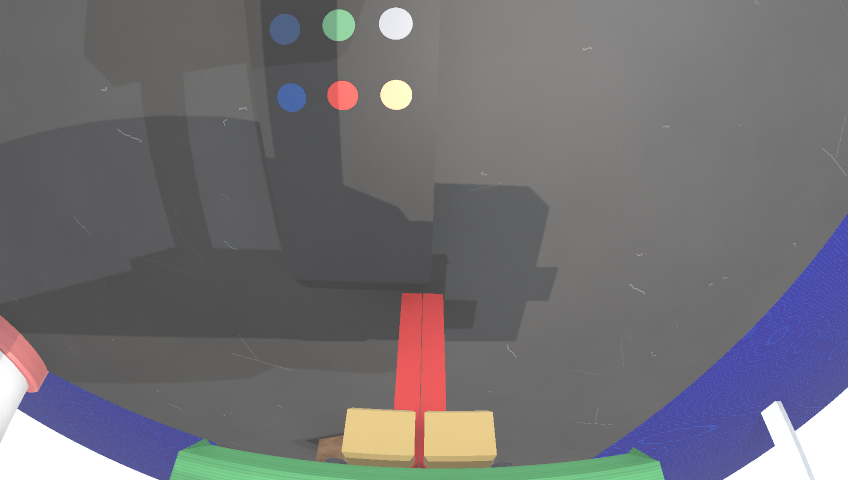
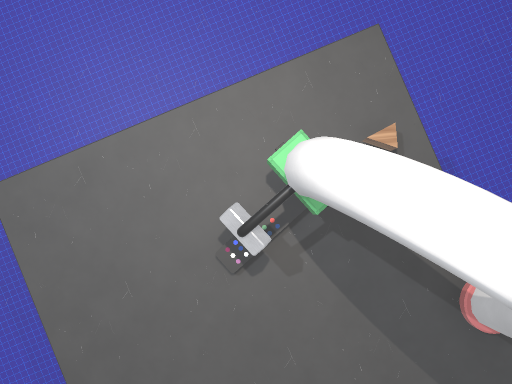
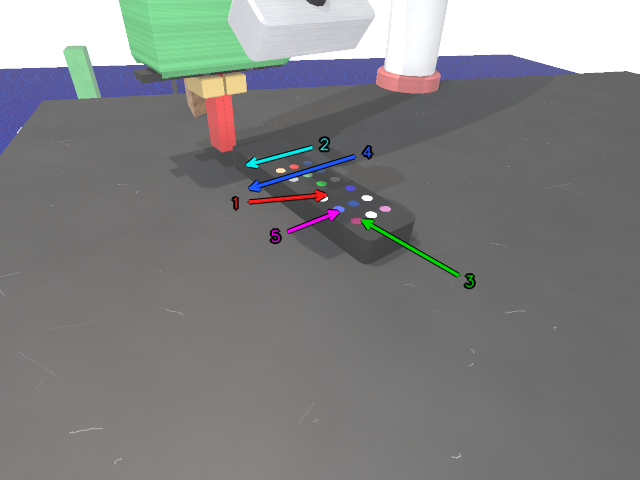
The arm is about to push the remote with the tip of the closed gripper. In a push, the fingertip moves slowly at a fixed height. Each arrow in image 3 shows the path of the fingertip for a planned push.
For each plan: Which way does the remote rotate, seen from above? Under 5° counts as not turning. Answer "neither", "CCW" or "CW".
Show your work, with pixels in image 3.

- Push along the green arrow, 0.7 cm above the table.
Center of mass: [310, 187]
Path: [457, 274] to [363, 220]
Looking along the push, its line passes 0.1 cm left of the center of mass.
That leaves almost no lever to turn it.
Answer: neither
